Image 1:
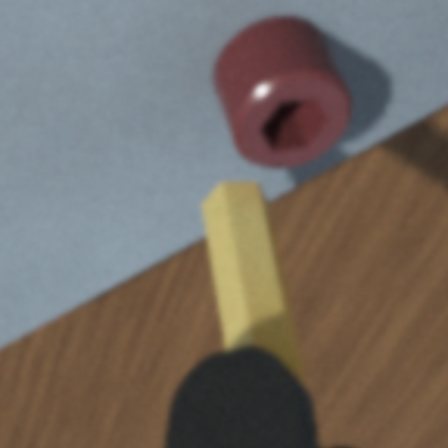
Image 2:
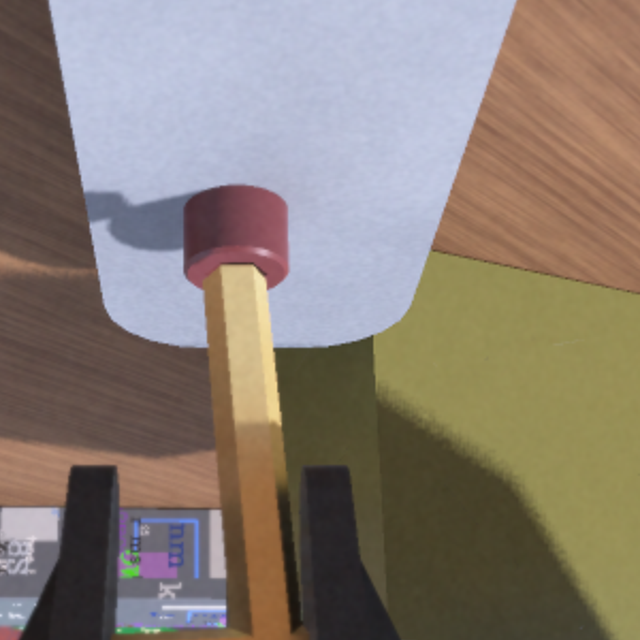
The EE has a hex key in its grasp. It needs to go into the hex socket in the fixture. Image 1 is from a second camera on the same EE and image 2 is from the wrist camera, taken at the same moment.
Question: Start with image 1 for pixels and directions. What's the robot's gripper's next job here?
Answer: Swing the hex key's rear end 6° right and 3° to the far side, pivoting on its tip. Roll it 4° counterclockwise, as seen from its rear end. Shift the hex key 6 mm right and 2 mm to the near side. Then guide it straight in.
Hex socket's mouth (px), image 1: (294, 125)
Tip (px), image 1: (235, 200)
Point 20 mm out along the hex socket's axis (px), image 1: (371, 324)
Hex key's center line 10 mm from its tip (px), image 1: (253, 298)
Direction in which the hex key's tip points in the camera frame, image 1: [-0.14, -0.86, 0.49]
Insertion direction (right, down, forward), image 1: [-0.25, -0.85, 0.46]
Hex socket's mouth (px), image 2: (236, 274)
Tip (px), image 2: (233, 277)
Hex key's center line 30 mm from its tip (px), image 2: (265, 612)
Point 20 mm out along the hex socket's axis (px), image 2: (238, 480)
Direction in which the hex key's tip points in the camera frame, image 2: [-0.07, -0.89, 0.46]
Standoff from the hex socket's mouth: 4 mm
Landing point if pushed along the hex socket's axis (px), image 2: (233, 241)
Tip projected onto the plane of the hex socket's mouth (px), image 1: (224, 168)
